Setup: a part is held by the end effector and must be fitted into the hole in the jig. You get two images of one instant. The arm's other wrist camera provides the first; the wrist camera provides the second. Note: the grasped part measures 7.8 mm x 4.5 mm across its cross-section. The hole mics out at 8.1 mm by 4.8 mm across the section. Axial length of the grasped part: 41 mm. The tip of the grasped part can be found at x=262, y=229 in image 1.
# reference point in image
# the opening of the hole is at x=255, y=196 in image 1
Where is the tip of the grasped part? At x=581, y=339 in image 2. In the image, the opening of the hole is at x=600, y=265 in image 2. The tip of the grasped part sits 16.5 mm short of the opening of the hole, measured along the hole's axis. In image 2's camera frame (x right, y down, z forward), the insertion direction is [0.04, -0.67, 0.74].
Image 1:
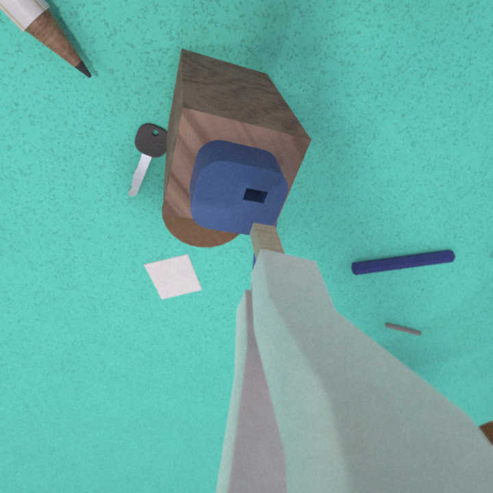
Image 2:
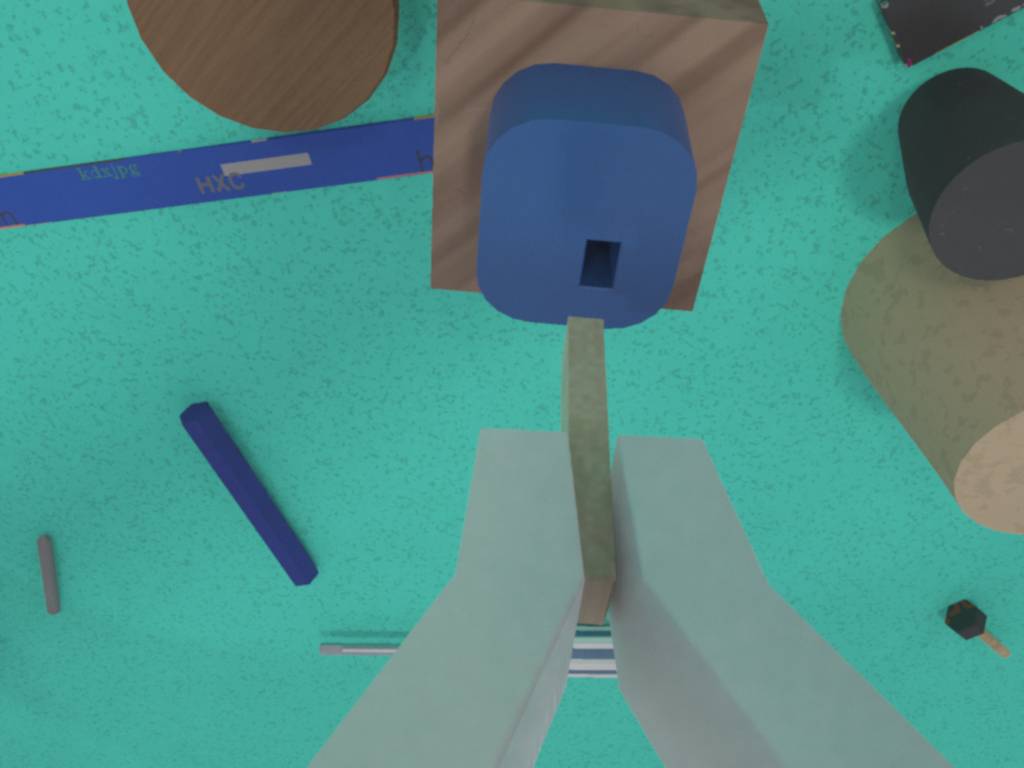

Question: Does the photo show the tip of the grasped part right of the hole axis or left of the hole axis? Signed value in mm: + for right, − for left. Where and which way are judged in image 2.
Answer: -2.8
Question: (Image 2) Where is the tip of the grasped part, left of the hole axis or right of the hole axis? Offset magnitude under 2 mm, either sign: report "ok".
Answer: left
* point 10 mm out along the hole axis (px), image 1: x=260, y=211
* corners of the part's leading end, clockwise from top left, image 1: x=253, y=222, x=275, y=225, x=270, y=236, x=249, y=232
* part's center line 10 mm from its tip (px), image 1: x=267, y=248
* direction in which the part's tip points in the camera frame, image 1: [-0.14, -0.63, 0.76]
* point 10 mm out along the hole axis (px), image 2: x=602, y=308
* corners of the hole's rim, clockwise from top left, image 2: x=586, y=240, x=621, y=243, x=612, y=289, x=579, y=286
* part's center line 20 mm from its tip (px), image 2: x=584, y=450
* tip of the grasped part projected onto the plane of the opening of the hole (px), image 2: x=580, y=267
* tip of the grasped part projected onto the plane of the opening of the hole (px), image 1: x=254, y=202
